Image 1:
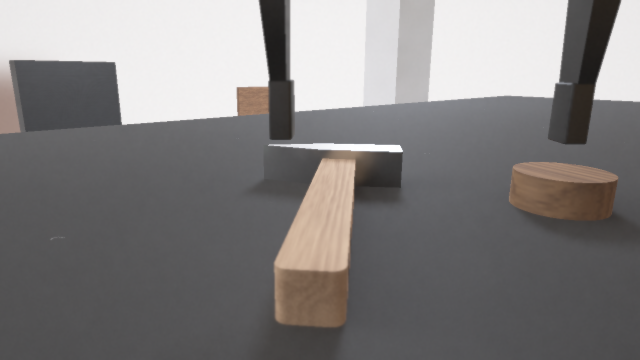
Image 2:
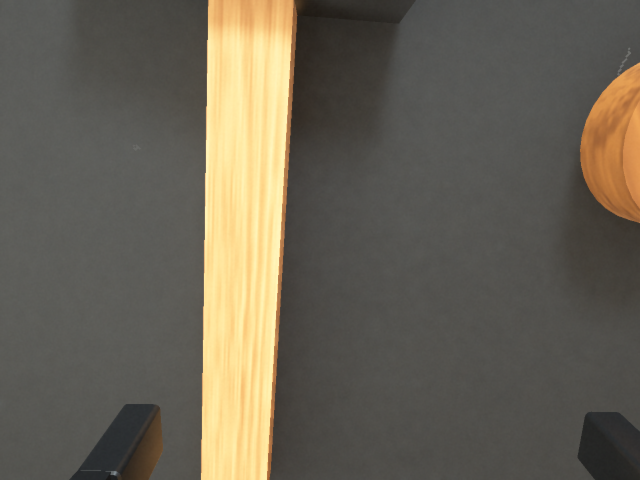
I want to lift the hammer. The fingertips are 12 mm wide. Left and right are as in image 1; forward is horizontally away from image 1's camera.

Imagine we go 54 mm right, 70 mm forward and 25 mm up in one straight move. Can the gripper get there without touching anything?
Yes.
